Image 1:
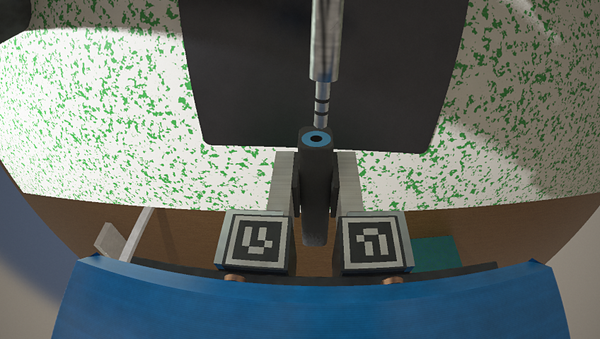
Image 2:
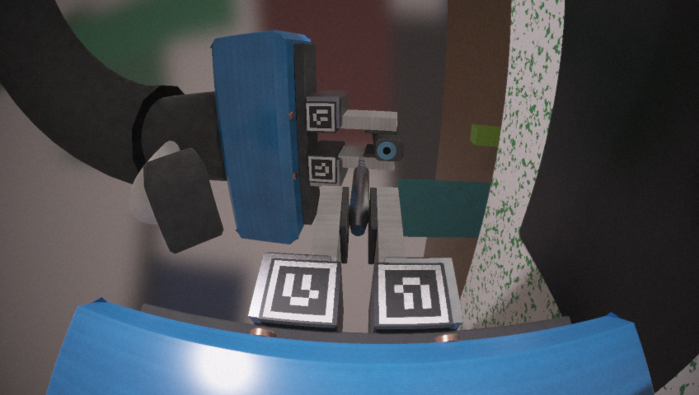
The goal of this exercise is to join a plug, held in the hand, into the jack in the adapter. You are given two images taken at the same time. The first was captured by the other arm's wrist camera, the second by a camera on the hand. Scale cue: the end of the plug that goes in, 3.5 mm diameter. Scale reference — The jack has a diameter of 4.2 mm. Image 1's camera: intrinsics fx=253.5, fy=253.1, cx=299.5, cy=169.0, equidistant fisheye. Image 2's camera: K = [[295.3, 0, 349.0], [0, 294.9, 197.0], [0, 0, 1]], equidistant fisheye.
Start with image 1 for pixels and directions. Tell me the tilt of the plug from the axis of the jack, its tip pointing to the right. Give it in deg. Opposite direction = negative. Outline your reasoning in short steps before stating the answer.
Tip at (320, 126)
30 mm back along its center line: (327, 11)
If it were straight, that would be at (320, 11)
The difference has a component of 7.3 px to the right
At about 4.61 px/mm, that's 7.3 / 4.61 = 1.6 mm
Its rear end leans asin(1.6 / 30) = 3° that way, so its tip points to the left
Answer: -3
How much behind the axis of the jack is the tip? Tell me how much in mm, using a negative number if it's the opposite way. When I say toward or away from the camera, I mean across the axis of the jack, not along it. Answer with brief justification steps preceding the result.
Image 1: tip at (320, 126), jack at (316, 138)
Image 2: tip at (362, 160), jack at (386, 150)
Let g be the gap along the axis, d the offset away from image 1's camera, and s the offset to the right in image 1
s ≈ 1.2 mm
In image 1 it looks 3.3 mm out along the axis: 0.84 g + 0.54 d = 3.3
In image 2 it looks -12.4 mm across the axis (right is positive): 0.96 d - 0.28 s = -12.4
Solving: g = 12.0 mm, d = -12.6 mm
Answer: -12.6
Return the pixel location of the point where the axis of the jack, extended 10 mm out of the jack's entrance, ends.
(316, 112)
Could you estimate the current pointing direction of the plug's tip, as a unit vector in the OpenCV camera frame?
[-0.02, 0.75, 0.66]
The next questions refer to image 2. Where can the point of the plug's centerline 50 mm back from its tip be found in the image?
(358, 220)
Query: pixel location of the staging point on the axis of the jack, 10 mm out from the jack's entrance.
(388, 157)
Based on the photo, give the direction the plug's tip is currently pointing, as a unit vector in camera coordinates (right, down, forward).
[0.06, -0.51, 0.86]
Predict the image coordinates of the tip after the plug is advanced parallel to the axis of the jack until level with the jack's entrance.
(362, 151)
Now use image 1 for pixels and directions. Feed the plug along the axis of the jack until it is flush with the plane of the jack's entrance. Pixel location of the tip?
(319, 161)
